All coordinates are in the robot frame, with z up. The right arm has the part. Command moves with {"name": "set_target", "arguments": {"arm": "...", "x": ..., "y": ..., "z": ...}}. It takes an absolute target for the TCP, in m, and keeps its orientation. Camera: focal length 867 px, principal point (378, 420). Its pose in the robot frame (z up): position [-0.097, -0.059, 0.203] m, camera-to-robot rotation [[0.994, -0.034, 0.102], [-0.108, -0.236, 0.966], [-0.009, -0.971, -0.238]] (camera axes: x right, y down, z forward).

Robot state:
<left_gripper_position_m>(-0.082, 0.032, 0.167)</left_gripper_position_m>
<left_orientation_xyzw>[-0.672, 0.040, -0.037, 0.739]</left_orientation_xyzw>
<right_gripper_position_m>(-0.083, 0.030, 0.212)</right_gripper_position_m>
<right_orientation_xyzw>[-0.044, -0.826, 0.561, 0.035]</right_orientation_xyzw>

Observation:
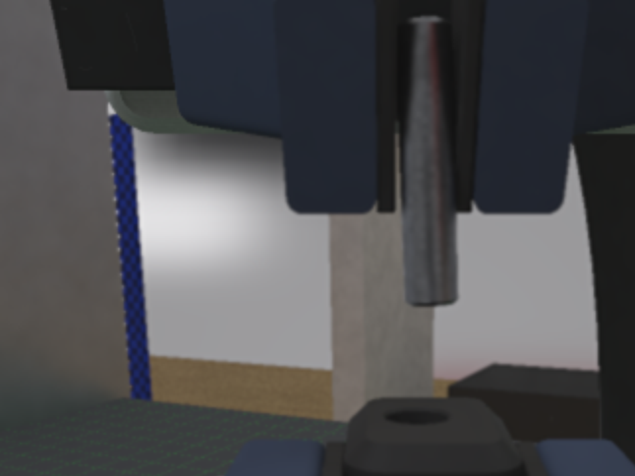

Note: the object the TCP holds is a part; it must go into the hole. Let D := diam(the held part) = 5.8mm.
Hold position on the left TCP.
{"name": "set_target", "arguments": {"arm": "left", "x": -0.082, "y": 0.032, "z": 0.167}}
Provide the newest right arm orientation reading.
[-0.044, -0.826, 0.561, 0.035]
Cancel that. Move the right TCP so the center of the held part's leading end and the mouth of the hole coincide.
{"name": "set_target", "arguments": {"arm": "right", "x": -0.085, "y": 0.030, "z": 0.200}}
